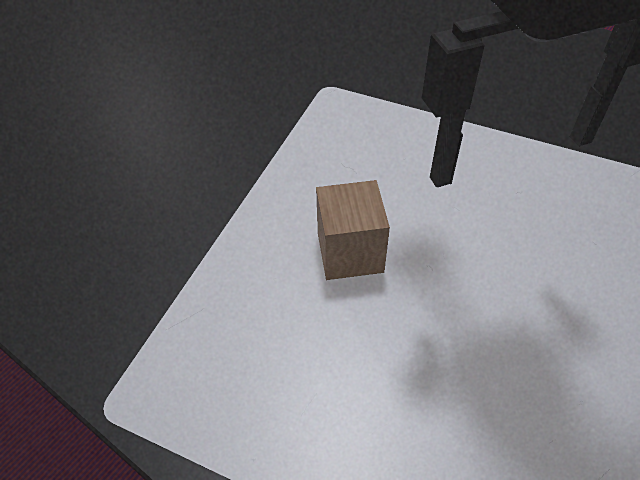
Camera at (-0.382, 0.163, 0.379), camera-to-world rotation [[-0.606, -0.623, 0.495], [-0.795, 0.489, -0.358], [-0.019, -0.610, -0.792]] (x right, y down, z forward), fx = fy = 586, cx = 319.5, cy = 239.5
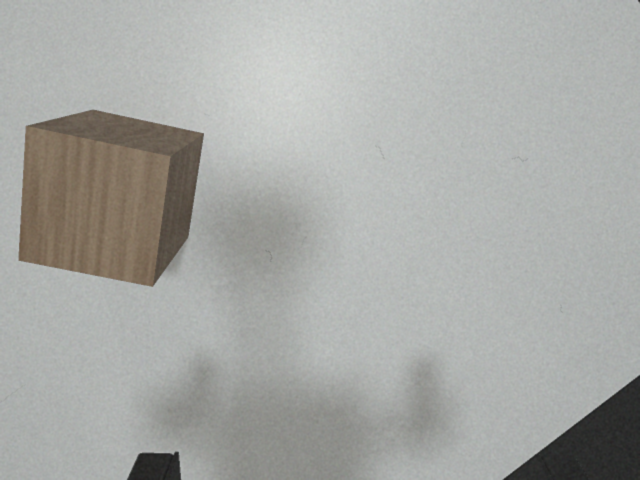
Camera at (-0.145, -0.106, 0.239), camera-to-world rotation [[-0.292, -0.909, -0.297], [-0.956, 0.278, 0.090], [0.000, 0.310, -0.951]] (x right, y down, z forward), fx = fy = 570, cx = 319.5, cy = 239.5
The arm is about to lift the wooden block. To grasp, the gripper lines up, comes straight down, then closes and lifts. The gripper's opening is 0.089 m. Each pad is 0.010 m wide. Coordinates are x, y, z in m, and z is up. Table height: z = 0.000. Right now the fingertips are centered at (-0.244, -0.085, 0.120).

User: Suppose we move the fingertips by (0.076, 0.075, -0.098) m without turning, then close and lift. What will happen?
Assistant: It's held firmly, and lifts cleanly.
